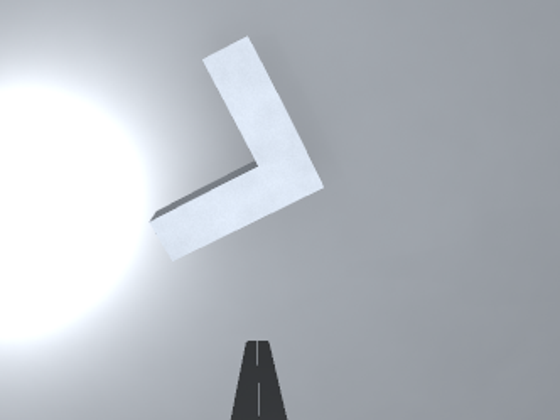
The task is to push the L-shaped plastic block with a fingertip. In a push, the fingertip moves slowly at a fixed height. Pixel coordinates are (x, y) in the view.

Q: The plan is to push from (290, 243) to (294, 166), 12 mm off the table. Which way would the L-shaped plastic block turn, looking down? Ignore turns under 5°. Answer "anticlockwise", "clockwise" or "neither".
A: anticlockwise
